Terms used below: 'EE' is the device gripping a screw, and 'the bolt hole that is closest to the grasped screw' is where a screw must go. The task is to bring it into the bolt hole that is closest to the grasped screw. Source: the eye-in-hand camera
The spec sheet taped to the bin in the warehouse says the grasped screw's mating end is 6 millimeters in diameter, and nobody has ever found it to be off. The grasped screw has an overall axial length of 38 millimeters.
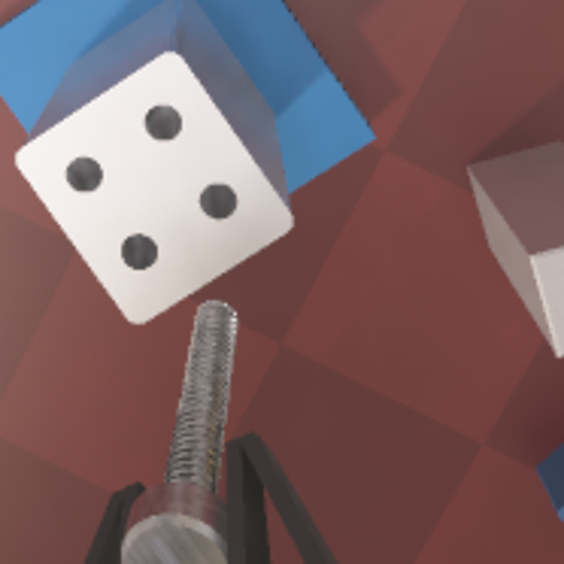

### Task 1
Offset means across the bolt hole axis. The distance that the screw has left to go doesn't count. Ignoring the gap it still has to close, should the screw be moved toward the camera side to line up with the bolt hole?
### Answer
Yes

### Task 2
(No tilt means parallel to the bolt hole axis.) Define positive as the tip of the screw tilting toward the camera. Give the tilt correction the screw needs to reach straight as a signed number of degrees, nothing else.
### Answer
-4

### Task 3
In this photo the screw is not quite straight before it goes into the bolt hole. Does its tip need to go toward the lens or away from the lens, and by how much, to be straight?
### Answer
Away from the lens, 4°

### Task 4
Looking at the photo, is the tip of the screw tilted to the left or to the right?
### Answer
To the right.
